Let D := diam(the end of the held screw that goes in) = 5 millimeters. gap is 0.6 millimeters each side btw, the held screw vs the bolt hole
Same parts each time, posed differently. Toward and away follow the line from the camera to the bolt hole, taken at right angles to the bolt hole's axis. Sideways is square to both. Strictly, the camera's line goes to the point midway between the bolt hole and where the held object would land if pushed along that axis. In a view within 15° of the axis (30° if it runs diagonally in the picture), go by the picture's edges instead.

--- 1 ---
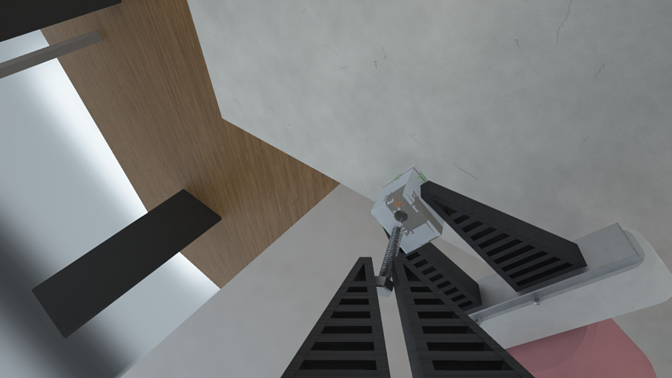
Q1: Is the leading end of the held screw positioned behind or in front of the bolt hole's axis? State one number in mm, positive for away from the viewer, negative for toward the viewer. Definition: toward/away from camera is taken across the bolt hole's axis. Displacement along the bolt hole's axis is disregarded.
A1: +4
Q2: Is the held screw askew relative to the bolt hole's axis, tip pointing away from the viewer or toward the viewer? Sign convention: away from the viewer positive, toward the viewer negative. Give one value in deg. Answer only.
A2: -18
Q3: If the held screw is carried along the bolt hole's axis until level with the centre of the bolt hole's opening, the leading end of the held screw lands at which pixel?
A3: [400, 223]

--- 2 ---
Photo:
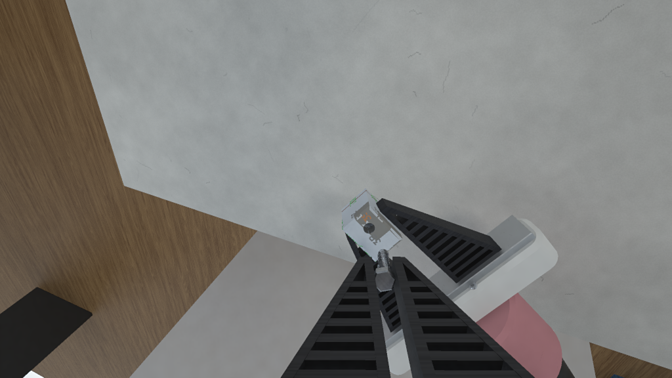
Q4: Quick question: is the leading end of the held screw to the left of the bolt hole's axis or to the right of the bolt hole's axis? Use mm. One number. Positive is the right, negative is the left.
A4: +4
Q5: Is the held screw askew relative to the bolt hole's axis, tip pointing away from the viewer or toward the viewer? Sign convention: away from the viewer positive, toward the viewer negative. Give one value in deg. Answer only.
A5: +10
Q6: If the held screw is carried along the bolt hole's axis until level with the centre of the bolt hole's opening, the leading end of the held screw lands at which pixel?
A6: [377, 228]

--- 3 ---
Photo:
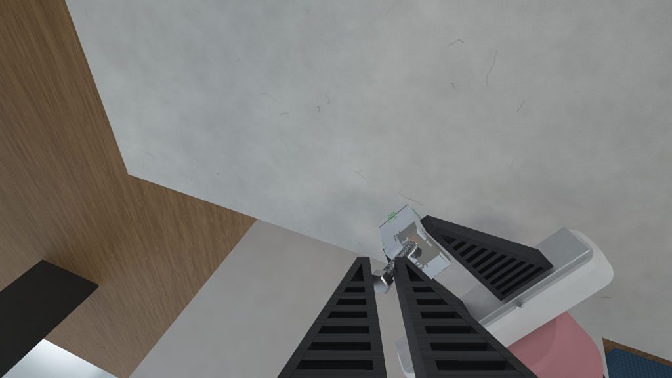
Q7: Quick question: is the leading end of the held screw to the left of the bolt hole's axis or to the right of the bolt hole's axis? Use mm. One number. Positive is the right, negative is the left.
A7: 0
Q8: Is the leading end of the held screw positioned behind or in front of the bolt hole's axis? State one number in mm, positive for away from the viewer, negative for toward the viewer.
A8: -10
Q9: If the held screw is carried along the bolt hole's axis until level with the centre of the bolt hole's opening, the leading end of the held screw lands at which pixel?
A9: [409, 236]

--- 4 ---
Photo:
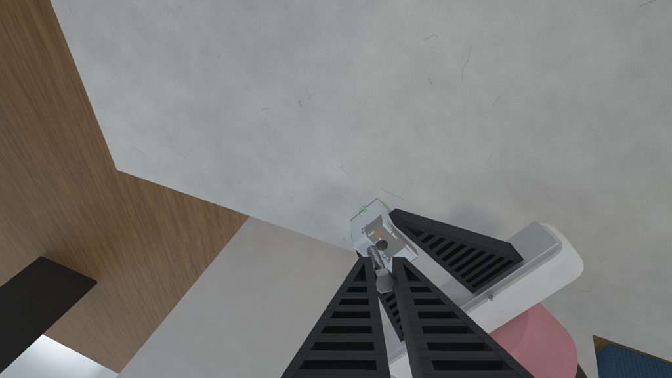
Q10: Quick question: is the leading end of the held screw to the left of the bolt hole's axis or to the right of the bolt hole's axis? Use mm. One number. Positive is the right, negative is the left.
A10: -5
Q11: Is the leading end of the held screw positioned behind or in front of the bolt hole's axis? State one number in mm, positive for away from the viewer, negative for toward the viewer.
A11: -3
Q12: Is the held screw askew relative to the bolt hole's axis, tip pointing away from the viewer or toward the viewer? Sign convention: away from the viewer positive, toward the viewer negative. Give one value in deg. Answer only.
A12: +8
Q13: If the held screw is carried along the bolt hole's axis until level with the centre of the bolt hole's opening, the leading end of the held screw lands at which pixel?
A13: [370, 240]

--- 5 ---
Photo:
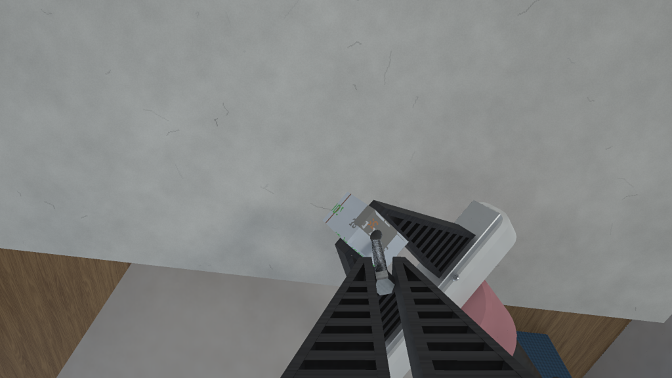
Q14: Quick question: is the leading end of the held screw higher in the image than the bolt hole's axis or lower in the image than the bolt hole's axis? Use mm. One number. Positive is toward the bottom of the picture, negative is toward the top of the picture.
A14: +3
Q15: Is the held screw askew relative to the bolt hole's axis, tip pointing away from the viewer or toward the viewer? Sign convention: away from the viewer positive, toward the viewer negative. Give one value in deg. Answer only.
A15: +13
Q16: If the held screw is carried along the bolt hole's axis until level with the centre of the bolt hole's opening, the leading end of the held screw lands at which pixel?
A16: [375, 242]

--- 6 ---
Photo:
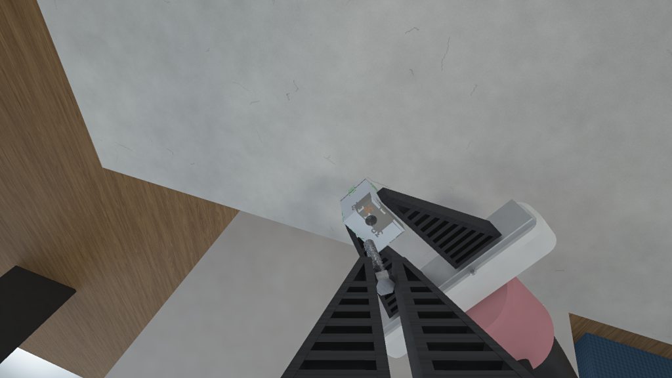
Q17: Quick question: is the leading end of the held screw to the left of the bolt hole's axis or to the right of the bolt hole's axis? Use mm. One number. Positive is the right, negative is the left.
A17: -4
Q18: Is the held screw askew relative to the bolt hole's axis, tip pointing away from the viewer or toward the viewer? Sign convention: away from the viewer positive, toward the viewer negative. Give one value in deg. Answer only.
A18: -1
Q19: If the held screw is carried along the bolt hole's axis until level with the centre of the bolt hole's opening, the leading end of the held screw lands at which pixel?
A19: [363, 220]

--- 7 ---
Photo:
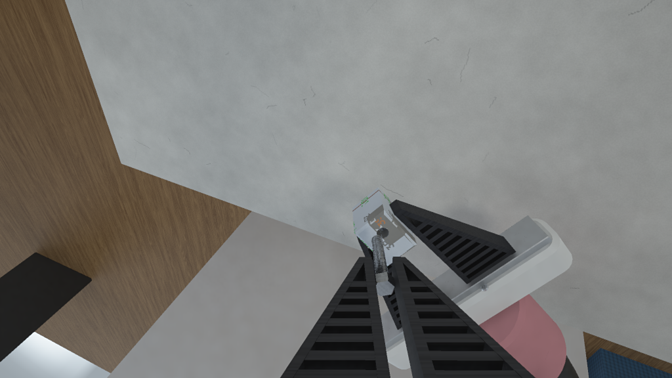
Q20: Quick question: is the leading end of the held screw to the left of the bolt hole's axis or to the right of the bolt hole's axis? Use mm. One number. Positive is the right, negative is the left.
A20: -3
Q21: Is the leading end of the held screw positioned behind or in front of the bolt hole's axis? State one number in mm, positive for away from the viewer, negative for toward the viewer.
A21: -8
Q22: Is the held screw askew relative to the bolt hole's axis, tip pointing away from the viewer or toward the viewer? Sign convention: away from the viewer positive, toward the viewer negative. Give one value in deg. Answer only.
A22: -6
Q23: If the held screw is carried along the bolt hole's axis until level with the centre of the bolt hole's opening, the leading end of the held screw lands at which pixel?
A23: [373, 219]

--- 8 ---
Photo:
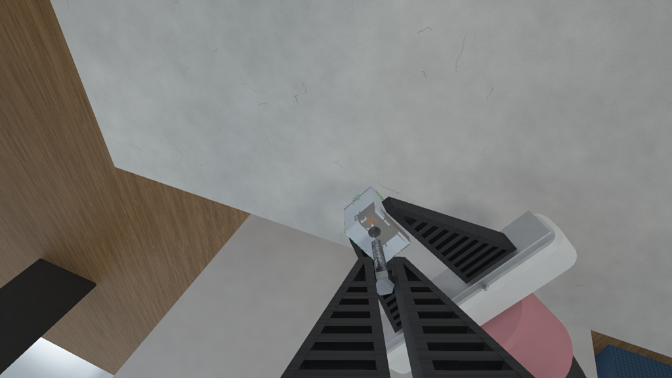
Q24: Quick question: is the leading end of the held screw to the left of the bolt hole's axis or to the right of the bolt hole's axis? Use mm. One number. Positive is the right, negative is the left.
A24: 0
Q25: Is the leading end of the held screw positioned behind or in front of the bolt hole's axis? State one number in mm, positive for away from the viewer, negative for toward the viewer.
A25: 0
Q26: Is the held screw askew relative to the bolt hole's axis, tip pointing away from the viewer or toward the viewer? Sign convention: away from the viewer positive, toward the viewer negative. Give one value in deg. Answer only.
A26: 0
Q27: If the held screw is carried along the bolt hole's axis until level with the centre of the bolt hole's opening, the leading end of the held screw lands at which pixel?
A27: [374, 232]
